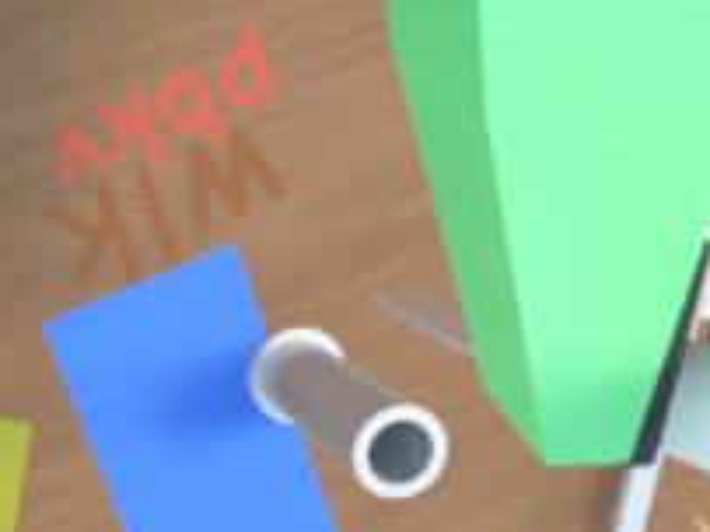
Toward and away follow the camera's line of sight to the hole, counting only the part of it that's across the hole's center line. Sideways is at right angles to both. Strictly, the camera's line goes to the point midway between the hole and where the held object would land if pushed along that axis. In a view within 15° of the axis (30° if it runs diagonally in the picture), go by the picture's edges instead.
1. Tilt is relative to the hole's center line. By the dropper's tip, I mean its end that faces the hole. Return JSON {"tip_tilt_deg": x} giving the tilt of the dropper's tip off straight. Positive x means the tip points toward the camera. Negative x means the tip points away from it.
{"tip_tilt_deg": -4}
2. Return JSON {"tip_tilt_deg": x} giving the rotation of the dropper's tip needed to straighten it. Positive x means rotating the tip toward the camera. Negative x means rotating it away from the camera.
{"tip_tilt_deg": 4}
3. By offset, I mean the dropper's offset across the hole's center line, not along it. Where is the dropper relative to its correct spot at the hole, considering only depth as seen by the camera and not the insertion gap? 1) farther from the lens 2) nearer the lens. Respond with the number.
2
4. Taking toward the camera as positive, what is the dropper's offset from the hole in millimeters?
23 mm
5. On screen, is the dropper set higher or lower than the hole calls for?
higher
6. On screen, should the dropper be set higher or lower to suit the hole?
lower
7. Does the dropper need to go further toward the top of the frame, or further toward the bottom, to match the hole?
Further toward the bottom
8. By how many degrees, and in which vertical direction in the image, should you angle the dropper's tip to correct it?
2° up
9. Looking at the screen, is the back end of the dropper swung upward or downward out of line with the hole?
upward
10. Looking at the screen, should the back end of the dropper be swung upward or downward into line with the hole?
downward
